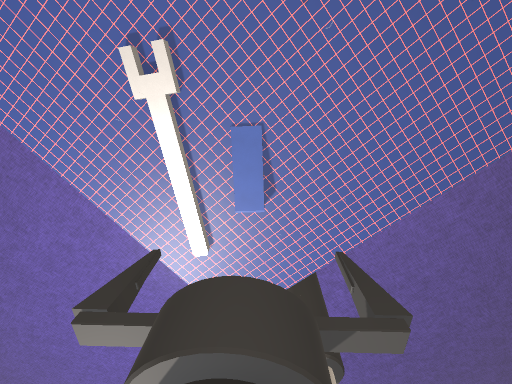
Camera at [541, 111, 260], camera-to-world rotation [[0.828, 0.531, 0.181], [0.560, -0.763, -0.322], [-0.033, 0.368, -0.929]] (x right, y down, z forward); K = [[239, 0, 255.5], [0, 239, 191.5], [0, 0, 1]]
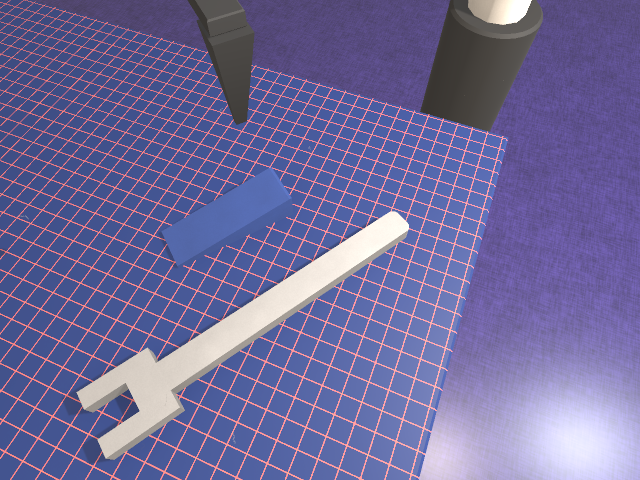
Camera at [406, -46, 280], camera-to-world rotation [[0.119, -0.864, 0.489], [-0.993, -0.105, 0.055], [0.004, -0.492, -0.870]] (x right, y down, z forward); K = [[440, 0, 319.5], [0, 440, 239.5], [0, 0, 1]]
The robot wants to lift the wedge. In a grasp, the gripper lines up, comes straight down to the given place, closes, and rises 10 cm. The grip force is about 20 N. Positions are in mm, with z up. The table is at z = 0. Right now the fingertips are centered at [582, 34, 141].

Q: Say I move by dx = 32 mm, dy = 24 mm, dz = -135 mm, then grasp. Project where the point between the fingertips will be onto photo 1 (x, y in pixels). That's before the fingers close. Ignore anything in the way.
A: [291, 179]

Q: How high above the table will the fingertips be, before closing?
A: 6 mm

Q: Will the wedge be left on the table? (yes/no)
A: yes

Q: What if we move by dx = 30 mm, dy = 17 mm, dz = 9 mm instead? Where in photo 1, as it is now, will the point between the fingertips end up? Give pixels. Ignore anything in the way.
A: [307, 268]

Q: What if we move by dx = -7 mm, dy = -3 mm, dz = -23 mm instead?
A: [238, 229]

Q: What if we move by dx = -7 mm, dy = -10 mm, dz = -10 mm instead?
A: [230, 248]

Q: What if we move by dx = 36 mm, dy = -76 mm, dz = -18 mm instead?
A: [233, 326]
